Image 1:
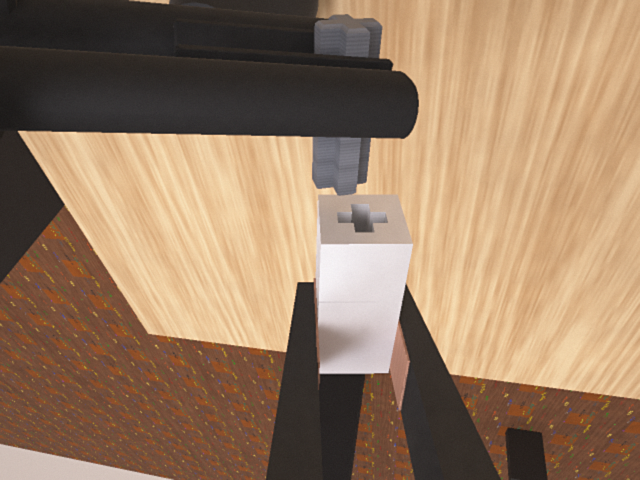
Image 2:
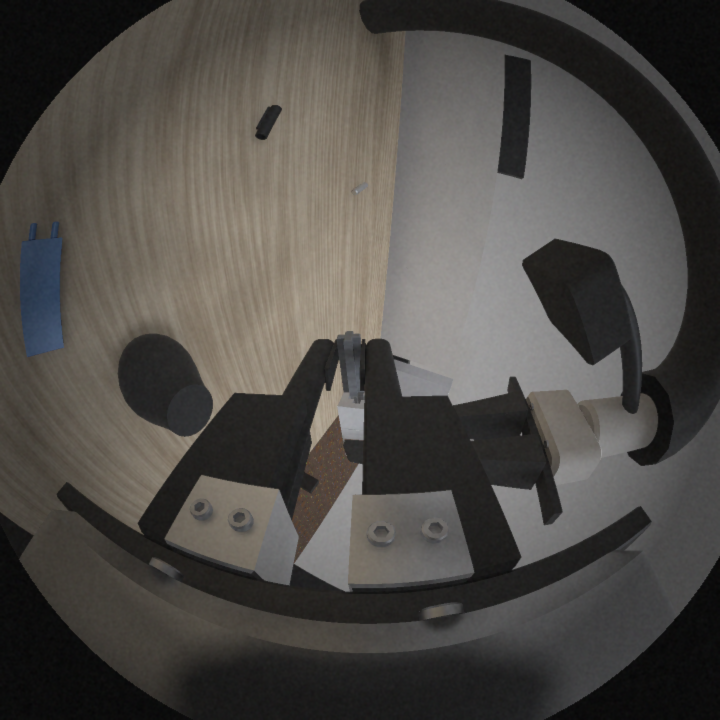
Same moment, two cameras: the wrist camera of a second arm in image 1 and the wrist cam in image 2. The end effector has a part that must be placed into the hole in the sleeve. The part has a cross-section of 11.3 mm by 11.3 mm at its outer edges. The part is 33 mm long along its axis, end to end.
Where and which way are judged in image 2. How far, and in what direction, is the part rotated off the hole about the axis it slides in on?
13 degrees counterclockwise

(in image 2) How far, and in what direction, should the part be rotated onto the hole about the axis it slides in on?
13 degrees clockwise

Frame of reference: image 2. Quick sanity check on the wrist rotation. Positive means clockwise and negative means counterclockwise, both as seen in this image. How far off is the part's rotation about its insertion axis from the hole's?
-13°

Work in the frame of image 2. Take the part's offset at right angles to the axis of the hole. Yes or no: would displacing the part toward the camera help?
No

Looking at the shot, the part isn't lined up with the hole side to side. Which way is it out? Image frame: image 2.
Left

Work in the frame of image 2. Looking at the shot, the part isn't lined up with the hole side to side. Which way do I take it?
Right
